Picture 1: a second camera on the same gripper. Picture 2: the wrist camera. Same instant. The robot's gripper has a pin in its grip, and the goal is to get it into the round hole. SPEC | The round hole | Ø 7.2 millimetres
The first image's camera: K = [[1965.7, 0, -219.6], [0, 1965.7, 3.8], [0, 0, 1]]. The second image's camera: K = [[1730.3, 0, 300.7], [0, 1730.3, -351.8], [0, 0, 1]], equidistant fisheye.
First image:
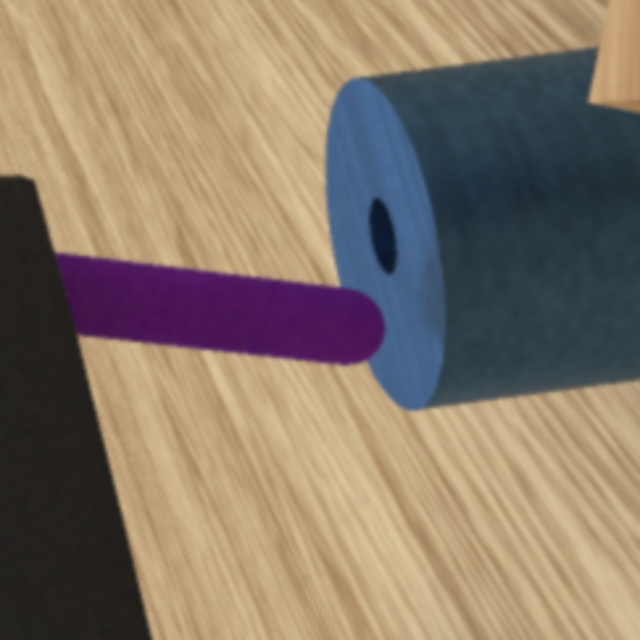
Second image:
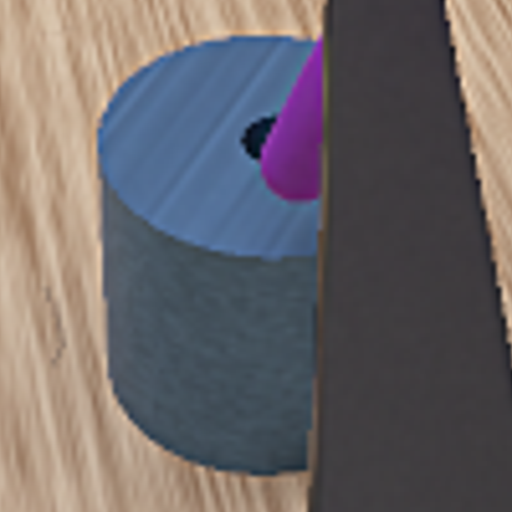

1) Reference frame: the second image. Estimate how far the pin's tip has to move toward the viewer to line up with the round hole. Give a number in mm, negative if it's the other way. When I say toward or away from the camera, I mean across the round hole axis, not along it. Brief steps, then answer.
The second image: tip at (285,189), round hole at (281,141)
The first image: tip at (378,330), round hole at (382,236)
Let g be the gap along the axis, d the offset away from the second image's camera, and s the offset to the right in the second image
s ≈ 0.6 mm
In the second image it looks -4.2 mm out along the axis: 0.75 g + 0.66 d = -4.2
In the first image it looks 8.2 mm across the axis (down is positive): -0.76 d - 0.65 s = 8.2
Solving: g = 4.3 mm, d = -11.3 mm
Final answer: -11.3
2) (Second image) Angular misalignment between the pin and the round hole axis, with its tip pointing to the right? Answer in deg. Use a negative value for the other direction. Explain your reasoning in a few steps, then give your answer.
Tip at (285,189)
10 mm back along its center line: (330,106)
If it were straight, that would be at (290,100)
The difference has a component of 40.6 px to the right
At about 12.3 px/mm, that's 40.6 / 12.3 = 3.3 mm
Its back end leans asin(3.3 / 10) = 19° that way, so its tip points to the left
Final answer: -19
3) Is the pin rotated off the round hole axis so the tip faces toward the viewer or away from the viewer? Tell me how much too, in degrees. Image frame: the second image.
1° toward
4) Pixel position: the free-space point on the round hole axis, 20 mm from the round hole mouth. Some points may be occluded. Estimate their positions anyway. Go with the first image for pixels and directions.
(171,263)
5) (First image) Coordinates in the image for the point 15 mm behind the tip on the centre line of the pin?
(224,312)
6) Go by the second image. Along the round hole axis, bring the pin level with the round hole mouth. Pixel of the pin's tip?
(284,226)
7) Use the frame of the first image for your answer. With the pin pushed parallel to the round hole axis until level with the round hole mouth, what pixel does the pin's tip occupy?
(426,324)
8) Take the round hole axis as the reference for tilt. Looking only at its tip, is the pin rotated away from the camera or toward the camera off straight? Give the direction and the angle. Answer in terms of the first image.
Away from the camera, 14°
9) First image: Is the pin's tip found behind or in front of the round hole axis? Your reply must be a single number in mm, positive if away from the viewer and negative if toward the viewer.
-7.6
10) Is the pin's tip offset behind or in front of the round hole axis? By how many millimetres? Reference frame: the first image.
7.6 mm in front
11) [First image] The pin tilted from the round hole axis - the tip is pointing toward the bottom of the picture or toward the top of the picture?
Down
